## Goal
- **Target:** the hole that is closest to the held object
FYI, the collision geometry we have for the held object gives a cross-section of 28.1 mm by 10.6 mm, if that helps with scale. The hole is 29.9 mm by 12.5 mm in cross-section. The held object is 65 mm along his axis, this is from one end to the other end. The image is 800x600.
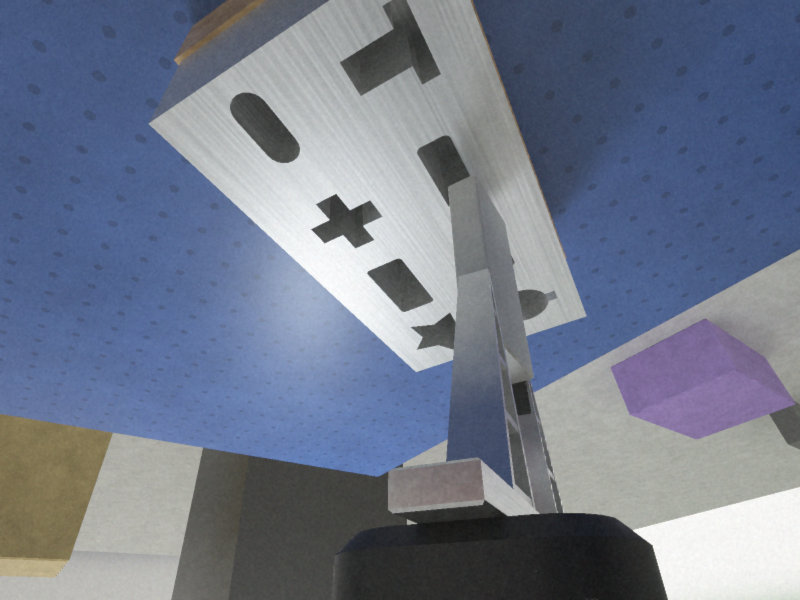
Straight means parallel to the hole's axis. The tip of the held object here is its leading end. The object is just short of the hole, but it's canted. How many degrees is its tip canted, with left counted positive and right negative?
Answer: -5°

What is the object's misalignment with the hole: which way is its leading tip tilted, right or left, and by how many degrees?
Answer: Right, 5 degrees

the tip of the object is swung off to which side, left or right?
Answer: right

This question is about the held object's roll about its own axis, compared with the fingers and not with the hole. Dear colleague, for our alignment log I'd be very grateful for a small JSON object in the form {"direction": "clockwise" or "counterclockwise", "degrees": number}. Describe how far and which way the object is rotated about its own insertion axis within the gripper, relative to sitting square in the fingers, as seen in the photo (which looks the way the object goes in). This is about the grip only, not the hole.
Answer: {"direction": "counterclockwise", "degrees": 7}

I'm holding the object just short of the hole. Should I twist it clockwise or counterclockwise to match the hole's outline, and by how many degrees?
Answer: Clockwise, 4 degrees.

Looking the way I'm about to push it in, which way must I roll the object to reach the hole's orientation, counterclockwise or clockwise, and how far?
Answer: Clockwise, 4°.

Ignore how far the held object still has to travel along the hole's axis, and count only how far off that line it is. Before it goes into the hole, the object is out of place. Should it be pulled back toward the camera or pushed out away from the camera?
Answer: Pulled back

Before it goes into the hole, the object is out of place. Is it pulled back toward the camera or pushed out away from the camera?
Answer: Pushed out

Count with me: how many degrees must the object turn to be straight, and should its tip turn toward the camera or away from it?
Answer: 2 degrees, away from the camera.

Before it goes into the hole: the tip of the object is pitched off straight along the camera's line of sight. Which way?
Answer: Toward the lens

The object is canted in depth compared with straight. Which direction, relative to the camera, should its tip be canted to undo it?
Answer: Away from the camera

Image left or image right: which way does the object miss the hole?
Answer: Image right

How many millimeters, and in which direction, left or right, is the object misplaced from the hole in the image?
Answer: 7 mm, right
